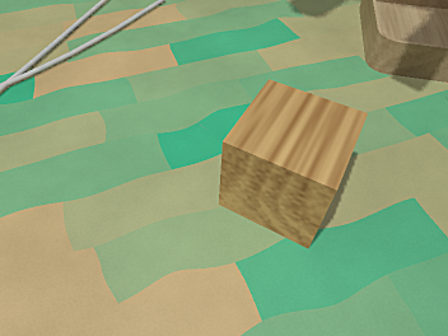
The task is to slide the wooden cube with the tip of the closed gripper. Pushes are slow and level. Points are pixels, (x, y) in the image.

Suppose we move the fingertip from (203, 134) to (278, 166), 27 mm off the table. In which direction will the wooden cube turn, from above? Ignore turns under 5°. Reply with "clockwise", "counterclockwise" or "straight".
counterclockwise
